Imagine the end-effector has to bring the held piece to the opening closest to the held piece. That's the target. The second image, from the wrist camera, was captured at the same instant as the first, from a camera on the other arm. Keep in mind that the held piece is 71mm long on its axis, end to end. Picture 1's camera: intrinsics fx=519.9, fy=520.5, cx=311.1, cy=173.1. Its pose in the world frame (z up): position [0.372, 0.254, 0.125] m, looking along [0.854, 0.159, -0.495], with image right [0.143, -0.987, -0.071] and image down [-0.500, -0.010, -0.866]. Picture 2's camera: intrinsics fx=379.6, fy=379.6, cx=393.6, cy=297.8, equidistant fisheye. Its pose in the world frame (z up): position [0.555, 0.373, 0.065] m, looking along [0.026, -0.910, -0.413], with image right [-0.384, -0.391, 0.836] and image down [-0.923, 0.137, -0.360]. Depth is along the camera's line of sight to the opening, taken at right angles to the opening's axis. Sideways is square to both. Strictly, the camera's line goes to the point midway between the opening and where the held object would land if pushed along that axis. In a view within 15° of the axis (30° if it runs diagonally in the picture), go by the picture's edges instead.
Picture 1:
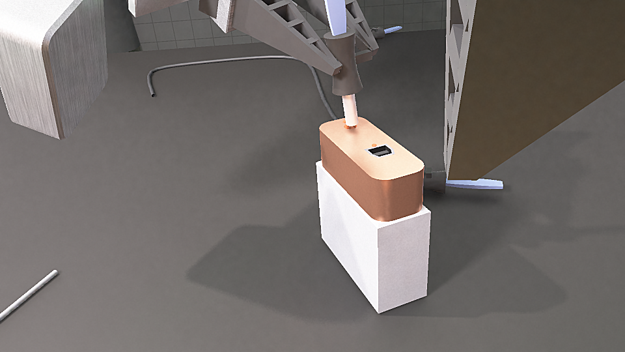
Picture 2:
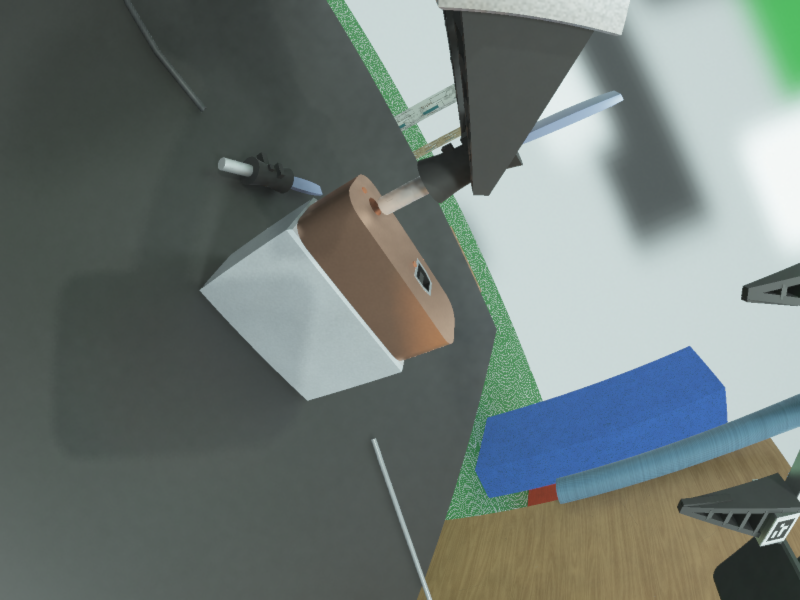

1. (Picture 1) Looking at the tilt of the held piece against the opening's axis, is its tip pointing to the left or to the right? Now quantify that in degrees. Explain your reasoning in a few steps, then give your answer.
Tip at (352, 123)
50 mm back along its center line: (336, 10)
If it were straight, that would be at (348, 8)
The difference has a component of 12.1 px to the left
At about 2.52 px/mm, that's 12.1 / 2.52 = 4.8 mm
Its tail end leans asin(4.8 / 50) = 6° that way, so its tip points to the right
Answer: 6 deg right
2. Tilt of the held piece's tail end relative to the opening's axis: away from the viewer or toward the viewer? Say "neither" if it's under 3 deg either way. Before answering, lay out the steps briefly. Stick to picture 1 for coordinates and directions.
Tip at (352, 123)
50 mm back along its center line: (336, 10)
If it were straight, that would be at (348, 8)
The difference has a component of 0.5 px toward the viewer
At about 0.57 px/mm, that's 0.5 / 0.57 = 0.9 mm
Its tail end leans asin(0.9 / 50) = 1° that way, so its tip points away from the viewer
Answer: neither
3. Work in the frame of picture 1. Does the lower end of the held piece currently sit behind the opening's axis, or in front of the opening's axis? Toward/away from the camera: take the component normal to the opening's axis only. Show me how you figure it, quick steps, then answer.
Picture 1: tip at (352, 123), opening at (350, 126)
Picture 2: tip at (383, 206), opening at (375, 206)
Let g be the gap along the axis, d the offset away from picture 1's camera, and s the offset to the right in picture 1
s ≈ 0.9 mm
In picture 1 it looks 1.3 mm out along the axis: 0.91 g + 0.42 d = 1.3
In picture 2 it looks 1.2 mm across the axis (down is positive): -0.98 d + 0.19 s = 1.2
Solving: g = 1.9 mm, d = -1.0 mm
Answer: In front
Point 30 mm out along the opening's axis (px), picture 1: (348, 61)
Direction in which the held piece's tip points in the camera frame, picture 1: [0.17, 0.85, 0.50]
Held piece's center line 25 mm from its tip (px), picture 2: (458, 167)
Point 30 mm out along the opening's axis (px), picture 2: (468, 157)
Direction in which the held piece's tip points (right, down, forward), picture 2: [-0.81, 0.32, 0.50]
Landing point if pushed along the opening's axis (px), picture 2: (377, 209)
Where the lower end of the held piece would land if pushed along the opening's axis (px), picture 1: (352, 127)
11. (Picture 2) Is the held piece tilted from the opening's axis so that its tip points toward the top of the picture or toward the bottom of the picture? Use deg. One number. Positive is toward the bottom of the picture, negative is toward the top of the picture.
0
